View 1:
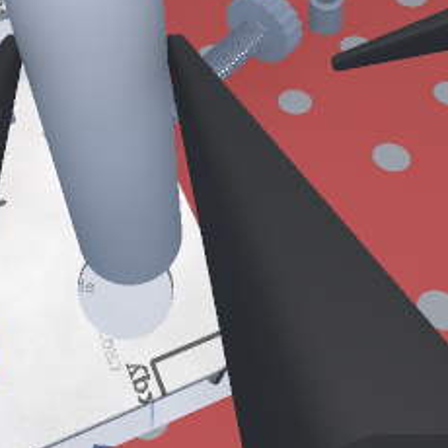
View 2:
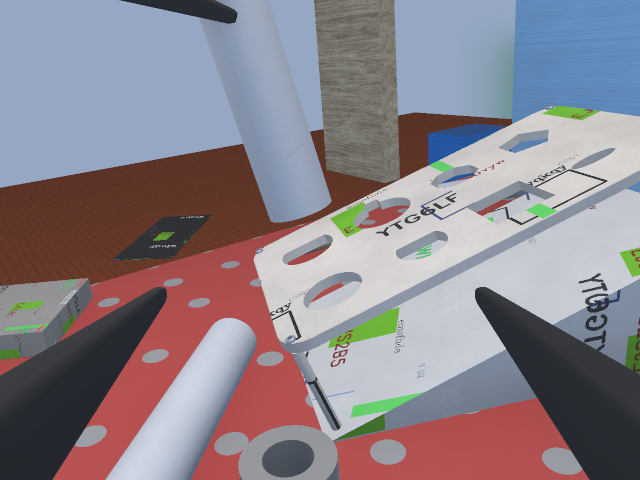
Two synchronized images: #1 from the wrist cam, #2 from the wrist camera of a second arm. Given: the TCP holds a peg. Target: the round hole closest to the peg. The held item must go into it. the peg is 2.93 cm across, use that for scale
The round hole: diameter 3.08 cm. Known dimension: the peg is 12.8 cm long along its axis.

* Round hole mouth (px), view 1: (125, 288)
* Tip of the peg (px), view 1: (129, 232)
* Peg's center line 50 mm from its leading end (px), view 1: (113, 145)
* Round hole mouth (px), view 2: (332, 290)
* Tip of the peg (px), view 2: (300, 209)
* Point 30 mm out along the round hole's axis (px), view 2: (307, 238)
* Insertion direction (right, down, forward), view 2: [0.39, 0.85, 0.36]
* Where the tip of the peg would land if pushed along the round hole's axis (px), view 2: (337, 288)
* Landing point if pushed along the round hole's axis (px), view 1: (125, 278)

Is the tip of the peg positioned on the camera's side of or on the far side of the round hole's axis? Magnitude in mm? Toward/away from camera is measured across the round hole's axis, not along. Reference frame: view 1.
Far side, 3 mm

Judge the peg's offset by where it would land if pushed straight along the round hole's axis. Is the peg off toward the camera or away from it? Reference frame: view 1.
away

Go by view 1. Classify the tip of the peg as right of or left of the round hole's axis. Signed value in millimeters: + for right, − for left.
0

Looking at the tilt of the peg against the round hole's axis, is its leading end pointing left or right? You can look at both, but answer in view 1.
Right

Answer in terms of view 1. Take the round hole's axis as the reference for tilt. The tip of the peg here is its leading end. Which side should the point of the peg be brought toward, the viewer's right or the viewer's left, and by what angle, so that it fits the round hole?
The viewer's left, 7°

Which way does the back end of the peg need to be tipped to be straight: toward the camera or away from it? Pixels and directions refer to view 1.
The back end needs to be tipped toward the camera.

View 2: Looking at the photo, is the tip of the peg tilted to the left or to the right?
To the left.

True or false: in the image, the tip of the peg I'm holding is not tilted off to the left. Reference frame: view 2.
False
